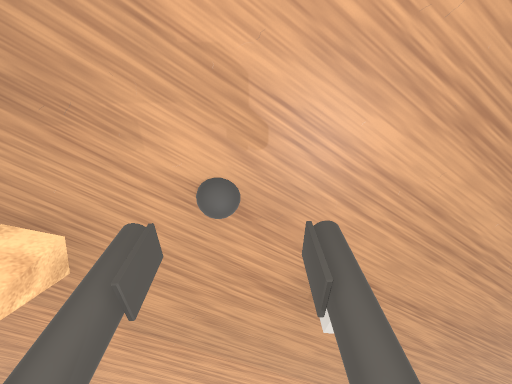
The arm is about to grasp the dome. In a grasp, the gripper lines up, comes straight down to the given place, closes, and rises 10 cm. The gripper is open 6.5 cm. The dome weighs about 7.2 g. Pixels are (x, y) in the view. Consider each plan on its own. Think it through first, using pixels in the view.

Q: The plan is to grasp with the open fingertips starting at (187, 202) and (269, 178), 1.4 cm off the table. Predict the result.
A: Way in: clear.
The fingers overlap it by 0.4 cm from their tips.
They meet a corner or a slope.
That's too steep for friction to hold.
Answer: It slips out of the fingers as they lift.

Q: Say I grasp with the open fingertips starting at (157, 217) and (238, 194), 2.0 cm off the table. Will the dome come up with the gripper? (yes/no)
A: Way in: clear.
Between the pads: nothing. They close 0.2 cm short of it.
Answer: no

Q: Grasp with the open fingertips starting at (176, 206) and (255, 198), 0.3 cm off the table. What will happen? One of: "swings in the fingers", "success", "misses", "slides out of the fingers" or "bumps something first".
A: Way in: clear.
The fingers overlap it by 1.5 cm from their tips.
Width at the pads: 3.4 cm
Once gripped, the pads press on it about 15° from head-on.
Weight: about 7.2 g
Center of mass: (217, 201), 0.3 cm horizontally from the middle of where it's gripped
The pads can hold that.
Answer: success
